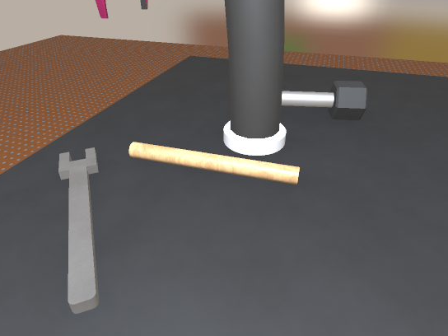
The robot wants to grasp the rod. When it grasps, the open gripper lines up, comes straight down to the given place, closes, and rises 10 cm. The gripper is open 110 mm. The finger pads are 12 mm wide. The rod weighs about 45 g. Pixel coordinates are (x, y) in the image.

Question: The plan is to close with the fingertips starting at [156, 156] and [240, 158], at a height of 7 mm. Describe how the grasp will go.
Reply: A finger hits the rod on the way in.
